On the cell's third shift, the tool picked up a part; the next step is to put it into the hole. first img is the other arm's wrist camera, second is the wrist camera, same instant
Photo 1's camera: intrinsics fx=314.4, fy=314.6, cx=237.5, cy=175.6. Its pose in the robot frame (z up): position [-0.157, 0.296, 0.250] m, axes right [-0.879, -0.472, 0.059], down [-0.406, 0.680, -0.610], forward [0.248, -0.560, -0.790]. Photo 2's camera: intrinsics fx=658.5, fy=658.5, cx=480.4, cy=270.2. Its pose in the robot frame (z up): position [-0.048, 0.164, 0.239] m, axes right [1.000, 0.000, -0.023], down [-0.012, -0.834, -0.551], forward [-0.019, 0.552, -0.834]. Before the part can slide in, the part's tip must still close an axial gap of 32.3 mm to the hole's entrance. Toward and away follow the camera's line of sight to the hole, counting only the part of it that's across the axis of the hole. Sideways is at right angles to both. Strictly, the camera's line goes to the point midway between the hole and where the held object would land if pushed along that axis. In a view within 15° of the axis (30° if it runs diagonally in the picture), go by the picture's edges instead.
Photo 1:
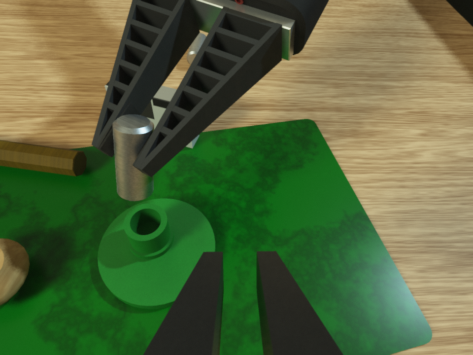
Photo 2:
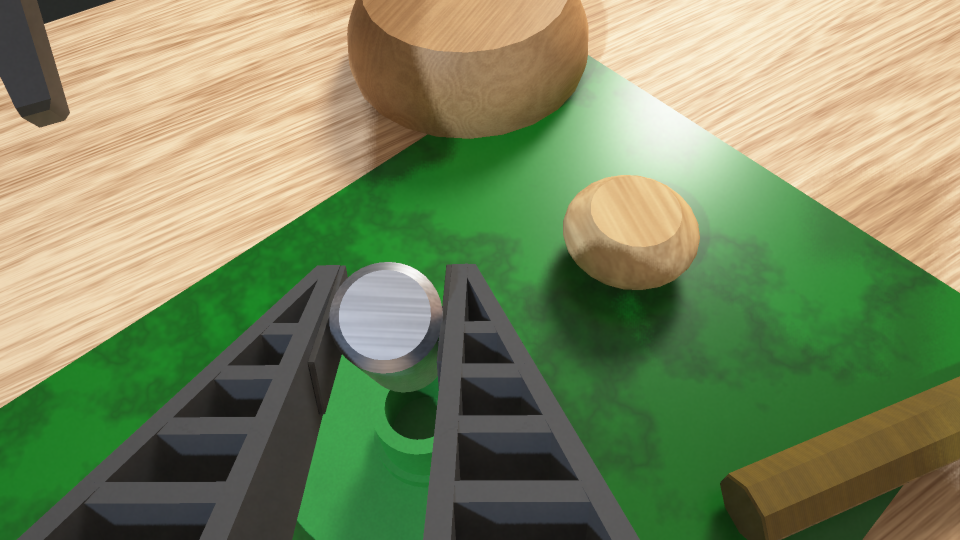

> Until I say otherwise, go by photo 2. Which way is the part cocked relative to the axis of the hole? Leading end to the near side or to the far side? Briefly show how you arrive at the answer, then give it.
If it were straight, the part would be seen about 28° from end-on
It's seen about 9° from end-on
Its back end leans 28 - 9 = 19° to the near side, so its leading end points to the far side
So: Far side
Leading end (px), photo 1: [135, 192]
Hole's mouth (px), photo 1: [145, 221]
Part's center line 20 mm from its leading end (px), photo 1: [134, 162]
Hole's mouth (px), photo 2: [420, 404]
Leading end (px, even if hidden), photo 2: [405, 350]
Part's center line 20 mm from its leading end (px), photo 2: [397, 336]
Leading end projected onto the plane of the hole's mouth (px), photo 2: [420, 404]
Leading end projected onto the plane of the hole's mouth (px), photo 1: [145, 221]
